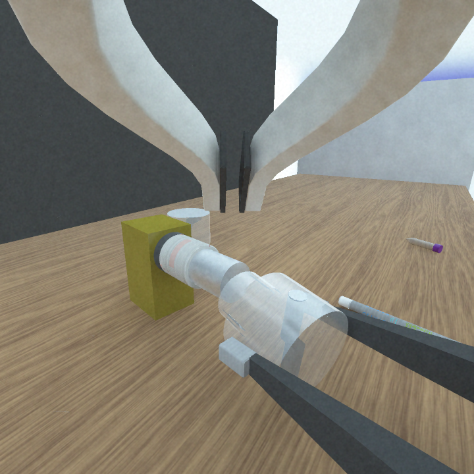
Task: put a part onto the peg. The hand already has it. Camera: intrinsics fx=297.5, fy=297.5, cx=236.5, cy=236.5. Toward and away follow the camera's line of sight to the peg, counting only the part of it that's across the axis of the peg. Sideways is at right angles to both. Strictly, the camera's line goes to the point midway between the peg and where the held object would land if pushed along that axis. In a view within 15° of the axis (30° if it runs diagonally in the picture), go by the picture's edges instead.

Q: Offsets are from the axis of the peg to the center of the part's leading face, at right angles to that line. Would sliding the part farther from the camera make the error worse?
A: No
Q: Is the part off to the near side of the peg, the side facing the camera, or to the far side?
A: near
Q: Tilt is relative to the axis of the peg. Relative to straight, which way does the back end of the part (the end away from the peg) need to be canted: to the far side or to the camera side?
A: Far side
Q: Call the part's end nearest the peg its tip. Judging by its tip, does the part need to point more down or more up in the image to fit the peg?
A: down
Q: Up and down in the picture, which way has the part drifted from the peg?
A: Down
